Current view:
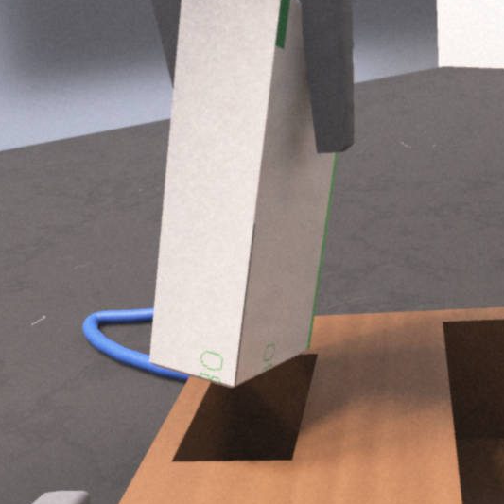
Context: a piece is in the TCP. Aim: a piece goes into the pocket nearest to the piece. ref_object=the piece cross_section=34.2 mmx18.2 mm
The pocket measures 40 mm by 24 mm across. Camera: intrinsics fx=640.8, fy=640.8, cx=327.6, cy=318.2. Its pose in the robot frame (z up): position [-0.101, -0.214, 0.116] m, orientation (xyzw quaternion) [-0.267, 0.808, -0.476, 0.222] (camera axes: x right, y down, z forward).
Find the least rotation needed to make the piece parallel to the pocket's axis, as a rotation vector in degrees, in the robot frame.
[-20, 2, 0]
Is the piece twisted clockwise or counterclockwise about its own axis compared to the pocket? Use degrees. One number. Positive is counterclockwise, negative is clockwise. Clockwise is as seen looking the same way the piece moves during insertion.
-16
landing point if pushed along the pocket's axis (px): (246, 407)
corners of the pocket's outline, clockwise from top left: (223, 356), (318, 353), (292, 460), (171, 461)
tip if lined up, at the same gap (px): (243, 352)
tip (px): (236, 358)
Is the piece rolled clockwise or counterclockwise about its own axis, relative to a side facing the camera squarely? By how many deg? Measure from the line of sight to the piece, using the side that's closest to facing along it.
28° clockwise
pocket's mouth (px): (252, 401)
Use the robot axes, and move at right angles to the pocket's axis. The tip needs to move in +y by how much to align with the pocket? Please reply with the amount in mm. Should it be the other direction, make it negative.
-2.4
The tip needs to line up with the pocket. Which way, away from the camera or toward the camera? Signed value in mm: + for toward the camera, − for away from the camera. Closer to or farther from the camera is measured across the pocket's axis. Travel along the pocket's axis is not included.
-1.8
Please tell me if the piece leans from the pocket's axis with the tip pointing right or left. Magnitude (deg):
17° left
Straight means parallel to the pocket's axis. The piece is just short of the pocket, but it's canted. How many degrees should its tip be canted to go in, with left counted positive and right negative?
-17°
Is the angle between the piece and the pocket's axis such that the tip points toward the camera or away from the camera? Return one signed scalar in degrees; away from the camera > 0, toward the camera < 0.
-11
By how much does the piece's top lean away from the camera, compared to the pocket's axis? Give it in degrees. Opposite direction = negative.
+11
